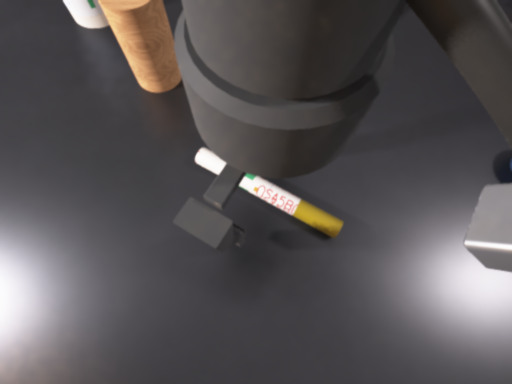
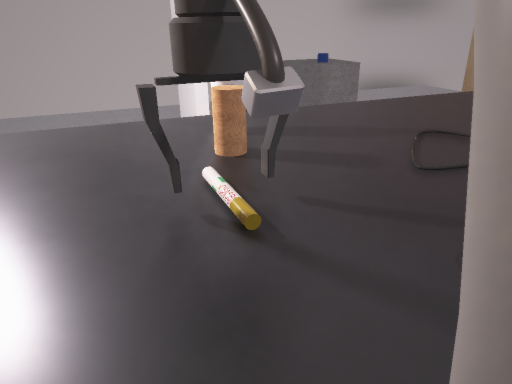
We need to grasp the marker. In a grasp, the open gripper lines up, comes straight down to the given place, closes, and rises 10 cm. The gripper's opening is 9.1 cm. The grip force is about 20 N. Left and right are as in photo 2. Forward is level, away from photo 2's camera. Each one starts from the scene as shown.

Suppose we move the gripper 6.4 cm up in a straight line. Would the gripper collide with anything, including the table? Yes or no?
No

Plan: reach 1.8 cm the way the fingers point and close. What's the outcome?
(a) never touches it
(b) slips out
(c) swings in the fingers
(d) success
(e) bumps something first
d

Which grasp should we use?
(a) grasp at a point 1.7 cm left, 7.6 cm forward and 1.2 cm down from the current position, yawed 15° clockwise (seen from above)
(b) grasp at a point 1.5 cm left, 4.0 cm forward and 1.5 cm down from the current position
(b)

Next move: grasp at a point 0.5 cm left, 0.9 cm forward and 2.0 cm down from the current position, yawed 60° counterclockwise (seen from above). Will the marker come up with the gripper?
Yes

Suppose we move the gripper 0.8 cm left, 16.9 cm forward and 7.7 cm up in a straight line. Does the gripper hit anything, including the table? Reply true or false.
false

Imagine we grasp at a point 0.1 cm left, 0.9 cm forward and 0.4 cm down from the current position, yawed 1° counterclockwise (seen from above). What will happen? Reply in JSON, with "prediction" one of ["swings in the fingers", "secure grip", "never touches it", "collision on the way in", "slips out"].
{"prediction": "never touches it"}

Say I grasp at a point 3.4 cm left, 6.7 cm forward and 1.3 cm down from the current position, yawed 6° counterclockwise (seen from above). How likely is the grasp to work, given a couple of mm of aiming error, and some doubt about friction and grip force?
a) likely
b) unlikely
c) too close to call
c

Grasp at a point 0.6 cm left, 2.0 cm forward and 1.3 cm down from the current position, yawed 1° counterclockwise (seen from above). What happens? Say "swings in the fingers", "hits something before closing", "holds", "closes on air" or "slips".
holds

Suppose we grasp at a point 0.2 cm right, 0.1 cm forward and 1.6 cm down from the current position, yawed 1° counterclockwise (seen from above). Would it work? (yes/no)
yes

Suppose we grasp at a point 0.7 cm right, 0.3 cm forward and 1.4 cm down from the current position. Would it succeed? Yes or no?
Yes

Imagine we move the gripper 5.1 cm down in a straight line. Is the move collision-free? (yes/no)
no
